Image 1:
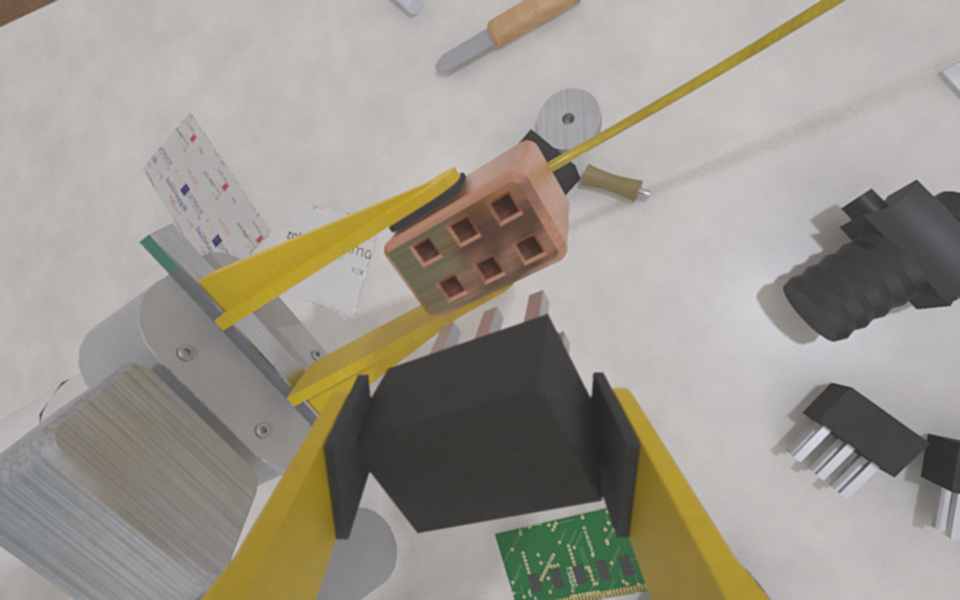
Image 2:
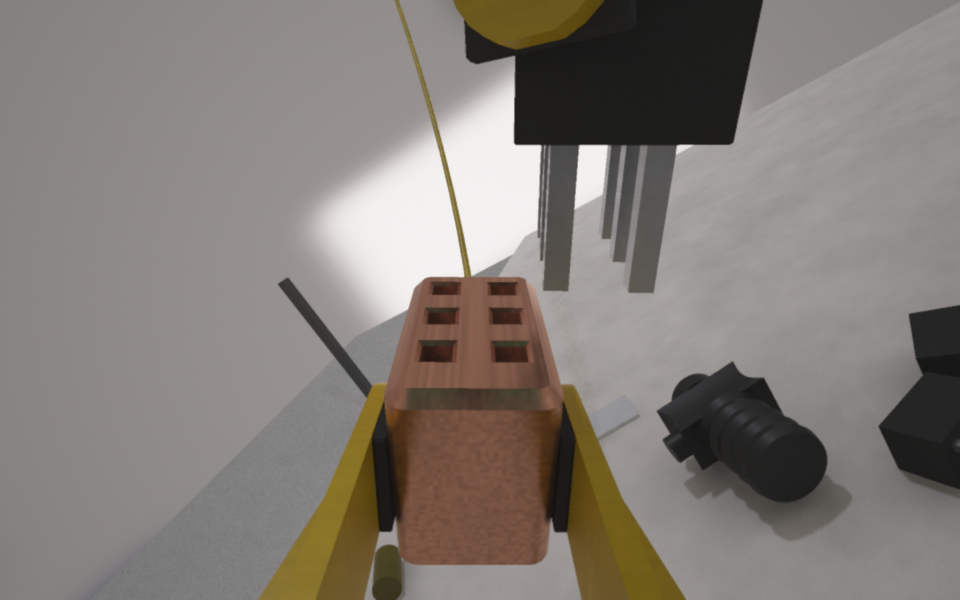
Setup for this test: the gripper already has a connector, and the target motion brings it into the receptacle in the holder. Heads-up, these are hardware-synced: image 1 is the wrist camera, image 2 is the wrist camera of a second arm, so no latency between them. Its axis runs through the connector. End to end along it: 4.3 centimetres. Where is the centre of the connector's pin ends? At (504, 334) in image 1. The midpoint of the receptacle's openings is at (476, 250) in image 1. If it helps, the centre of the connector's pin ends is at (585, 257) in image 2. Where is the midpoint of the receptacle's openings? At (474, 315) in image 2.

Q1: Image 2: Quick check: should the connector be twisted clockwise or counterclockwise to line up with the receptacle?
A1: counterclockwise

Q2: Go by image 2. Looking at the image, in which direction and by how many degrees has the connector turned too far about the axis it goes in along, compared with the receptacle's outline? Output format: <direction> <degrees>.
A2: clockwise 5
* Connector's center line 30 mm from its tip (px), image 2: (603, 61)
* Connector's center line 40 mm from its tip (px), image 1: (472, 459)
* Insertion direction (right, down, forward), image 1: [0.18, -0.48, 0.86]
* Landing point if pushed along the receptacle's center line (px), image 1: (510, 309)
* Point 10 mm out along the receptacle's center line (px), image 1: (468, 268)
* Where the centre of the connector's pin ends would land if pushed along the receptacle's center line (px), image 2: (578, 319)

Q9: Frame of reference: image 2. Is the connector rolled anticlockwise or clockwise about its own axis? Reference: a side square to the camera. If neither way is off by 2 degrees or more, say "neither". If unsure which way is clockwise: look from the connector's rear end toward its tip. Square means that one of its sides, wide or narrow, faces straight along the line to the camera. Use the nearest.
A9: Anticlockwise

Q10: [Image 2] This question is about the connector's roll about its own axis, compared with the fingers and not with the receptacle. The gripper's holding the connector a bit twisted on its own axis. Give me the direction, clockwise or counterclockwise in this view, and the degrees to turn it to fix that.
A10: Clockwise, 27°

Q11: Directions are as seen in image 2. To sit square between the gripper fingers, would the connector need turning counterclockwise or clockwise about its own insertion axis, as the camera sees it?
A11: Clockwise

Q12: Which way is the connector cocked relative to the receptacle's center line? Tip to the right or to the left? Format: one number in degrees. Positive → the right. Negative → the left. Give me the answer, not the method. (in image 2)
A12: 1

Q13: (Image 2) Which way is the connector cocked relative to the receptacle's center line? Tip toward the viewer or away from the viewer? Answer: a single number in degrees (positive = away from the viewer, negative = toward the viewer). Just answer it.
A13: 0
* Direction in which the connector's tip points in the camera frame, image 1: [0.19, -0.47, 0.86]

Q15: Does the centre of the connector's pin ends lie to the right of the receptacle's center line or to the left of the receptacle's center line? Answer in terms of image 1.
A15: Right

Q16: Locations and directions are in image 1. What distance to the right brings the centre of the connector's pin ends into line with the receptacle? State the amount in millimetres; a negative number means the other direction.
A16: -13.2
